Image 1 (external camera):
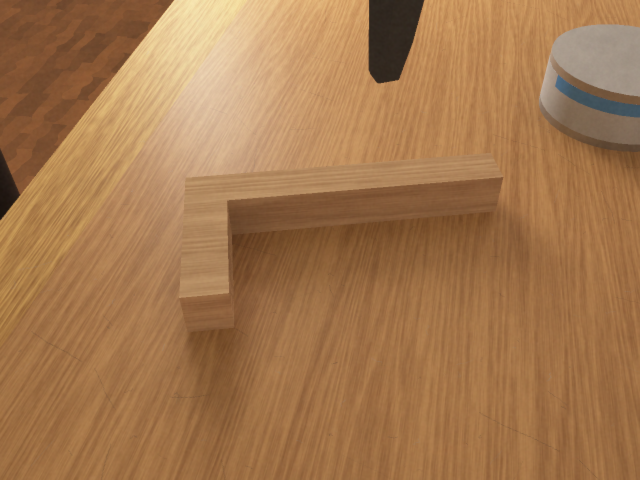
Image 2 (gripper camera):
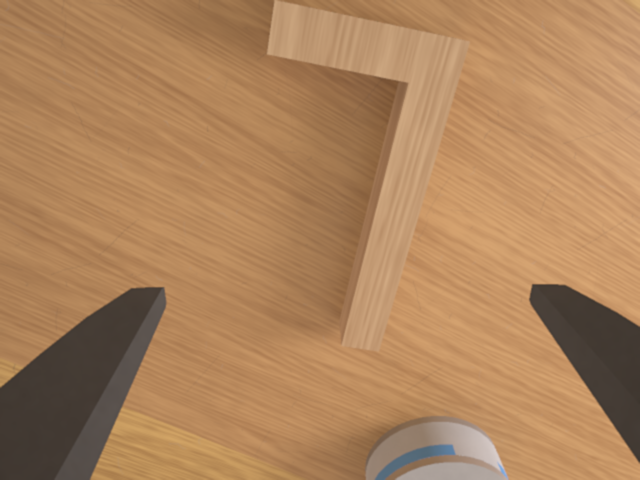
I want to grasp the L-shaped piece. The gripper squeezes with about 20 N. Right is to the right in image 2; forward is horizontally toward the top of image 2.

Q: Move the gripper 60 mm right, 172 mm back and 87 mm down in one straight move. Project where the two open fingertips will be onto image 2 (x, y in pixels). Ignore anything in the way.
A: [351, 479] and [522, 476]

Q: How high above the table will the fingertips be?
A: 35 mm

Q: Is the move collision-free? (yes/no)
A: yes
